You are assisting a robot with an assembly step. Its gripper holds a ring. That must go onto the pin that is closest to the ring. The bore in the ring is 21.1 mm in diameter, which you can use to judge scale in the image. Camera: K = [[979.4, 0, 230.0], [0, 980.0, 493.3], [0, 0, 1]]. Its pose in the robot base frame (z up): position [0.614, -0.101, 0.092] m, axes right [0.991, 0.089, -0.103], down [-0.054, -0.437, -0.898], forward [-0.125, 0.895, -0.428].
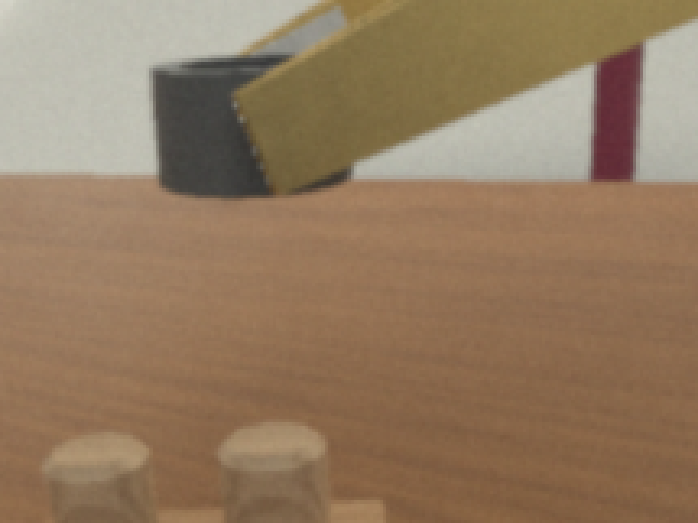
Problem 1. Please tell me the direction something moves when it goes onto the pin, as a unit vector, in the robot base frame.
[0.00, 0.00, -1.00]

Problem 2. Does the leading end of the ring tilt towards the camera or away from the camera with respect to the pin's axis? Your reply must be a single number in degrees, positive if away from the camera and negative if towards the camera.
2

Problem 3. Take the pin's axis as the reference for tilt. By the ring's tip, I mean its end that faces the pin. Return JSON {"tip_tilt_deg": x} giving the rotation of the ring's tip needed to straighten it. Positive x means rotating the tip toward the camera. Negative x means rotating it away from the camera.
{"tip_tilt_deg": 2}

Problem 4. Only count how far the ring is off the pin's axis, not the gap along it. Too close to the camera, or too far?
Too close.

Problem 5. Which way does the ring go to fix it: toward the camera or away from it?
Away from the camera, 5.3 mm.

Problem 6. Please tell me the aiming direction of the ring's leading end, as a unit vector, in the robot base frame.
[-0.06, 0.04, -1.00]

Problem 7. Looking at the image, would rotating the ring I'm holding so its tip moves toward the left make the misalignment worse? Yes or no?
Yes

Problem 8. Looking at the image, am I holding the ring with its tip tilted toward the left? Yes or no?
Yes

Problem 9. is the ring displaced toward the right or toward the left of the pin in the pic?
toward the right

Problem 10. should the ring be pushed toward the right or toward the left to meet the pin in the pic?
toward the left

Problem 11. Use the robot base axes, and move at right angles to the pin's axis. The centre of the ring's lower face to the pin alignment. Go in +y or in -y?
+y

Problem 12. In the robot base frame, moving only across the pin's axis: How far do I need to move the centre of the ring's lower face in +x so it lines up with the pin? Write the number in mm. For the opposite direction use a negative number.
-1.8
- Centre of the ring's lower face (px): [255, 179]
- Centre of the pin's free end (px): [270, 438]
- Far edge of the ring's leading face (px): [253, 162]
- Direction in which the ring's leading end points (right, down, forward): [0.05, 0.88, 0.47]
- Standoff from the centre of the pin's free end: 44.5 mm
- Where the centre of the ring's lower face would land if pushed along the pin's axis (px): [279, 449]
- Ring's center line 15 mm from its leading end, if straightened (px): [245, 71]
